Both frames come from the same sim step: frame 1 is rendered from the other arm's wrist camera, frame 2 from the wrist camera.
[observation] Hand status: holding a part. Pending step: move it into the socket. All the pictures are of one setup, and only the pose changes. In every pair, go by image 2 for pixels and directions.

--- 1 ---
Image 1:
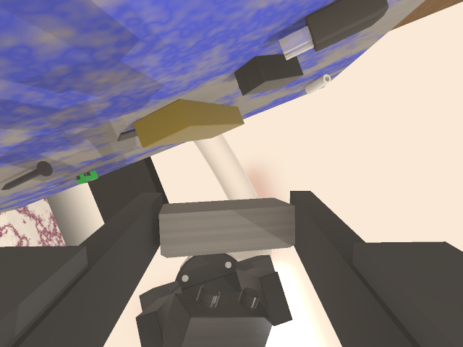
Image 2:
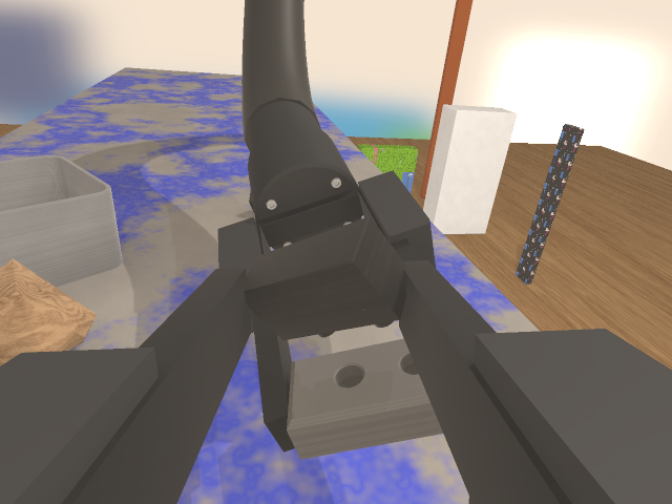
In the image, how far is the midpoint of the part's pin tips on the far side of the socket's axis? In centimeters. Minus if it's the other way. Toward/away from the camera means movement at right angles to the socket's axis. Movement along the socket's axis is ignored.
0.2
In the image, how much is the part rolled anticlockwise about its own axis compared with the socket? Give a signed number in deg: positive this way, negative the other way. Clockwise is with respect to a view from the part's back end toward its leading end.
-23
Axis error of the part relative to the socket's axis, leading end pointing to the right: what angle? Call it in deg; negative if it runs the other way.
21
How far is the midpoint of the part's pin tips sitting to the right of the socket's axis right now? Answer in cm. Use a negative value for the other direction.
-0.3
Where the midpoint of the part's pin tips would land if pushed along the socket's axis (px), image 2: (369, 367)

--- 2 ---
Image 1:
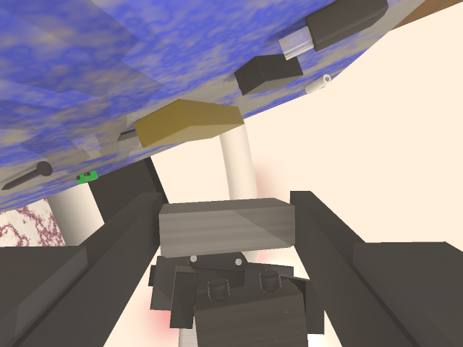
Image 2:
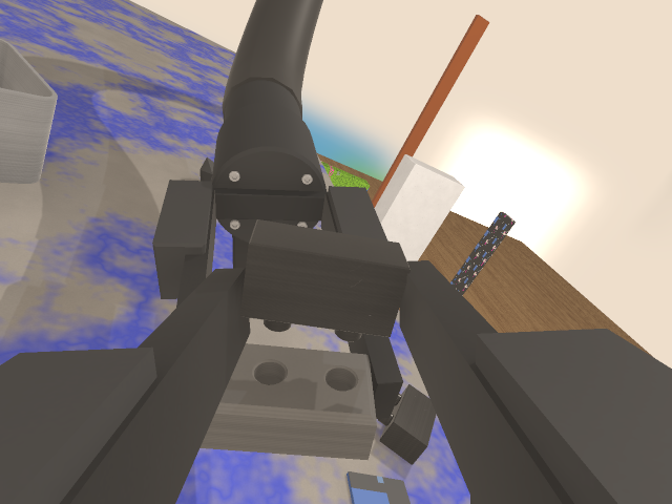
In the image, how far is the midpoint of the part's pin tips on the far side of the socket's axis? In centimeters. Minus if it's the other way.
0.6
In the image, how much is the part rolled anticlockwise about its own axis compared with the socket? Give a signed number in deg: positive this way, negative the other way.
1
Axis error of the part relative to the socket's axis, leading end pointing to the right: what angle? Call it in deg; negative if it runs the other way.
-3
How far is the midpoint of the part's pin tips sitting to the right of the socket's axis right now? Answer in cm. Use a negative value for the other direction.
0.0
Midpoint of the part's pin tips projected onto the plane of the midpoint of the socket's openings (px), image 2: (308, 359)
